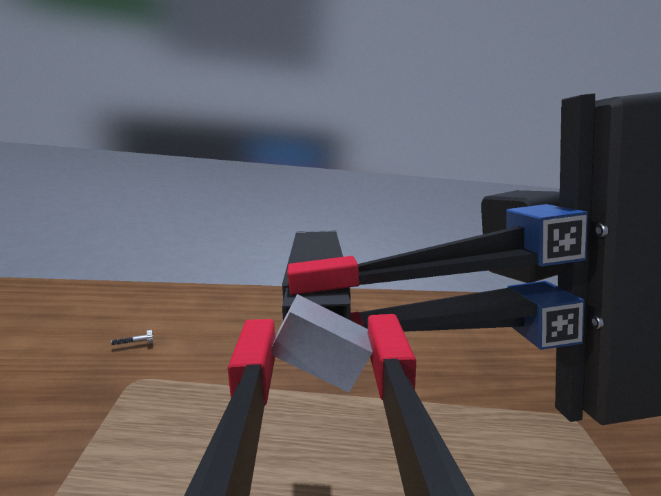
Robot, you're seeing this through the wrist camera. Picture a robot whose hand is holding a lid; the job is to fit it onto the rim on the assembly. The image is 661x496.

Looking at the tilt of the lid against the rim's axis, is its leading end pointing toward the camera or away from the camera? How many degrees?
toward, 0.1°
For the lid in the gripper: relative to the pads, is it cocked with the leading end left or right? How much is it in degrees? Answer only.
right, 5.2°
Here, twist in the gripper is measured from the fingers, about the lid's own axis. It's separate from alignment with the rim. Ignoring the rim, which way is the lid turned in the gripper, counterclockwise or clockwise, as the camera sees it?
It's turned clockwise in the gripper.
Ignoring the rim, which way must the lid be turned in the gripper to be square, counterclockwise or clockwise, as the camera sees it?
It must be turned counterclockwise in the gripper.
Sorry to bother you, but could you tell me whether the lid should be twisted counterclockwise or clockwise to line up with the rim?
Counterclockwise
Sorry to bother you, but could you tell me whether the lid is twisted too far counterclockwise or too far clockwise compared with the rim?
Clockwise
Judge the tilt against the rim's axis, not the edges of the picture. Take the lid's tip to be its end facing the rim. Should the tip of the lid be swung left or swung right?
It should be swung left.
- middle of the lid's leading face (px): (323,330)
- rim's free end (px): (316,320)
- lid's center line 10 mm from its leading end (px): (321,345)
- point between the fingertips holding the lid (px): (321,334)
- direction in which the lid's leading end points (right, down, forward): [0.05, -0.23, 0.97]
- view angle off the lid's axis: 25.1°
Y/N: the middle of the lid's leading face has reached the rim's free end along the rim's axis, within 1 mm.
no
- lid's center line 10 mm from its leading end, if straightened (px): (324,345)
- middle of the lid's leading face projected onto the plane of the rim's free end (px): (323,320)
